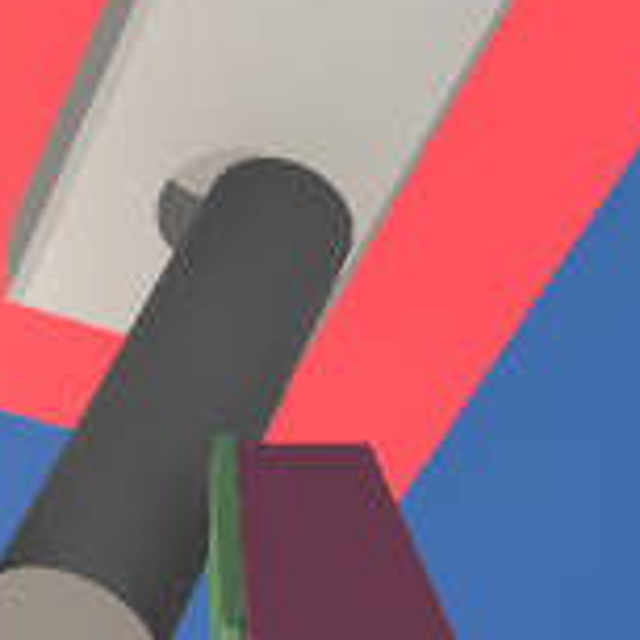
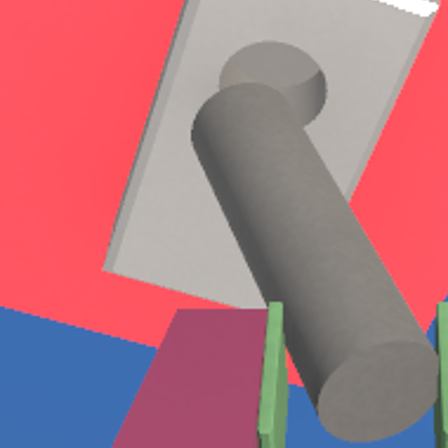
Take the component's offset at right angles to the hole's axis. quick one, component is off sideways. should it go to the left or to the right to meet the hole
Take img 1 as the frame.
to the left

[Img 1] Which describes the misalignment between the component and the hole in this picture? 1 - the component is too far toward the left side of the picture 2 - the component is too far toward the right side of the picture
2

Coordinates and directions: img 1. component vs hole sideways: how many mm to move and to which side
3 mm, left

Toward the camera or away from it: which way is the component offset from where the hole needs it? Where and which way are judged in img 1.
Toward

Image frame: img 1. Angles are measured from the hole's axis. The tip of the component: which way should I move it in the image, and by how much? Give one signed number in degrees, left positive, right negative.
20°

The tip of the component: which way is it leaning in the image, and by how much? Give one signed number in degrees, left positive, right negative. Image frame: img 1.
-20°

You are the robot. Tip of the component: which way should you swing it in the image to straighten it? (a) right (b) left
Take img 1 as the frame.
b
